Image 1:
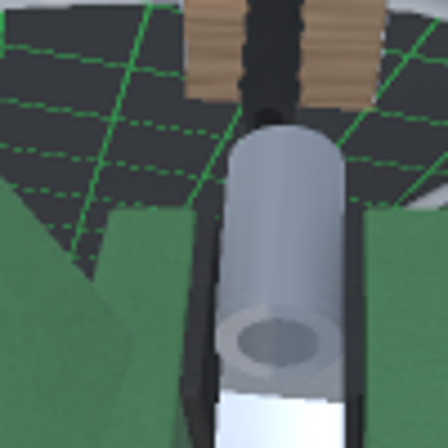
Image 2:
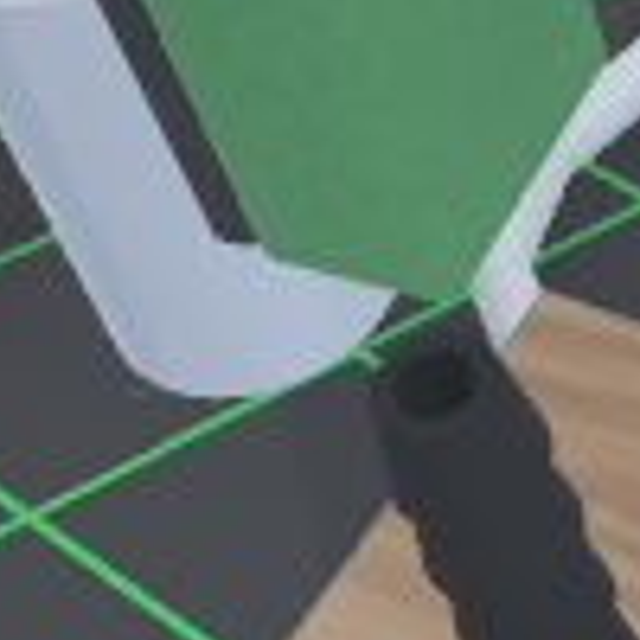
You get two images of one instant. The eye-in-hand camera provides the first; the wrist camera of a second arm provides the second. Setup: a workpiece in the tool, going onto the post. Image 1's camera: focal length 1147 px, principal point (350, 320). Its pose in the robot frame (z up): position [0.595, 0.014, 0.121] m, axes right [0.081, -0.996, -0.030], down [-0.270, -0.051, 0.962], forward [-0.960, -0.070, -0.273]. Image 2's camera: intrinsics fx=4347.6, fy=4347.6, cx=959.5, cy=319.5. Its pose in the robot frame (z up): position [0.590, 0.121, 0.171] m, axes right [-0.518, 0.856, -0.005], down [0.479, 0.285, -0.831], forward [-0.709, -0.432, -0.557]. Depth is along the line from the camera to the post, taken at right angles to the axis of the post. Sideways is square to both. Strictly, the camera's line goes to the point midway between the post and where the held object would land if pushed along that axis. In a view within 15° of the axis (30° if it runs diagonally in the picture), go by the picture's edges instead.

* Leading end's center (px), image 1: (286, 165)
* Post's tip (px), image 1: (268, 119)
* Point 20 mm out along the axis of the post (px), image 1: (261, 243)
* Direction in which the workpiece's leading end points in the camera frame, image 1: [0.00, -0.81, 0.58]
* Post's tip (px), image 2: (434, 384)
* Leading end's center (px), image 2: (258, 279)
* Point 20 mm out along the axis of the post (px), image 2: (304, 98)
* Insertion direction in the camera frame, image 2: [0.18, 0.62, 0.77]
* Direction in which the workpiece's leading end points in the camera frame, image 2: [0.18, 0.62, 0.77]
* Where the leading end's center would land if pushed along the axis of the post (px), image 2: (337, 439)
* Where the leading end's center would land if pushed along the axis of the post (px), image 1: (290, 95)
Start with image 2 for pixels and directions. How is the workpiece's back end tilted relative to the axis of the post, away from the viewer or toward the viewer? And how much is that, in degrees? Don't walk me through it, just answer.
0.0°
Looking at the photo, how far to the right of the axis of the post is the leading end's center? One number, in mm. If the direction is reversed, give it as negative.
-5.0
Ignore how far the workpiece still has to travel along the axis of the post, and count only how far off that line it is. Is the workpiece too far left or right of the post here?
left
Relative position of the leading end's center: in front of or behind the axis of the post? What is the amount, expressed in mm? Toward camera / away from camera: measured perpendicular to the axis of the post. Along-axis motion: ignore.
In front, 0.6 mm
